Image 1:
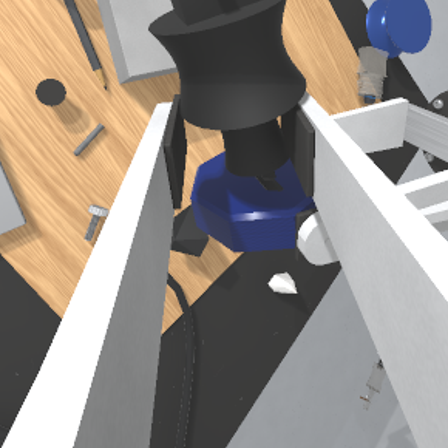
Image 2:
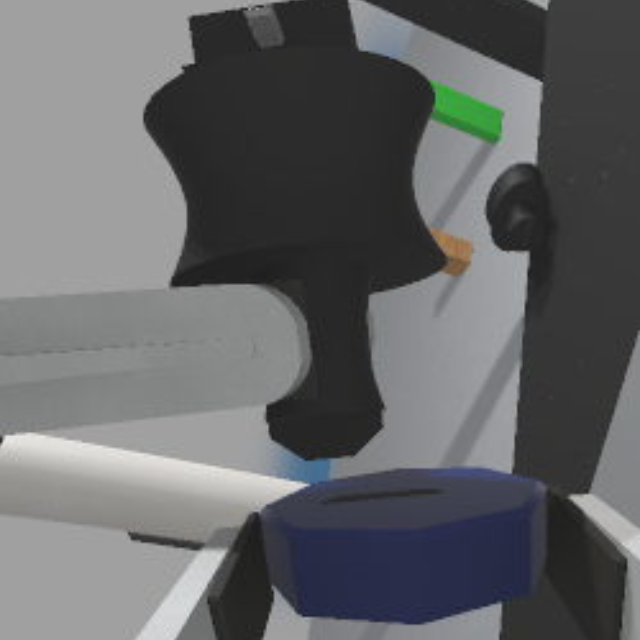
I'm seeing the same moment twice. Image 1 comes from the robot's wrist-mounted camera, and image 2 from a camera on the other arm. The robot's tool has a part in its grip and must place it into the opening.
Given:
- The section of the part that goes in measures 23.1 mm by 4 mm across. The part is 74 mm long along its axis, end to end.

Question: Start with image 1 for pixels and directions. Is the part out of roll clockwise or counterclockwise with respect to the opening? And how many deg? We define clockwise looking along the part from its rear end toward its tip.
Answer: 5° clockwise

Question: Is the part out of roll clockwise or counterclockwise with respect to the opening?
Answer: clockwise

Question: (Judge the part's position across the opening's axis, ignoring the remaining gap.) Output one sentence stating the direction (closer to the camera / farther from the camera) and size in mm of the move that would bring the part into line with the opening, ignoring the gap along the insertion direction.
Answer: Move it 11 mm farther from the camera.

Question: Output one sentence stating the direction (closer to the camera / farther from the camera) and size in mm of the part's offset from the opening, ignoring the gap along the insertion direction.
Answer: The part is 11 mm closer to the camera.

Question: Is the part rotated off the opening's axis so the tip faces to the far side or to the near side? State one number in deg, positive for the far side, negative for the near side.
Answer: +3

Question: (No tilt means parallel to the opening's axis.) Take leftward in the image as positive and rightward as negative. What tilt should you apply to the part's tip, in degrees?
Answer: 7°

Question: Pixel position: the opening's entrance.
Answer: [263, 176]

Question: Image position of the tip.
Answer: [263, 174]

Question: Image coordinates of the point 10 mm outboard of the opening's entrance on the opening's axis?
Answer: [260, 155]

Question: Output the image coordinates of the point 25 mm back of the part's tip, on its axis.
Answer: [246, 115]

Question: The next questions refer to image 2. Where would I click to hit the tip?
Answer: [330, 458]

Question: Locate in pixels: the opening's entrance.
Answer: [382, 495]

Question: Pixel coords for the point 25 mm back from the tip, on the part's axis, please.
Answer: [315, 329]

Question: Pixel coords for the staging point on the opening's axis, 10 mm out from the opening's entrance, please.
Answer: [378, 445]

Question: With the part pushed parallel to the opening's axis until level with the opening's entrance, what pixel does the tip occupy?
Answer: [335, 495]

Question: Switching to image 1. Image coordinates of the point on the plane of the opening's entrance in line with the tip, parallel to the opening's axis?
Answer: [265, 191]

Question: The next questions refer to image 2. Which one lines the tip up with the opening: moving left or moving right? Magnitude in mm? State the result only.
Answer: 10 mm right

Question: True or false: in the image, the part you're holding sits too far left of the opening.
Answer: True
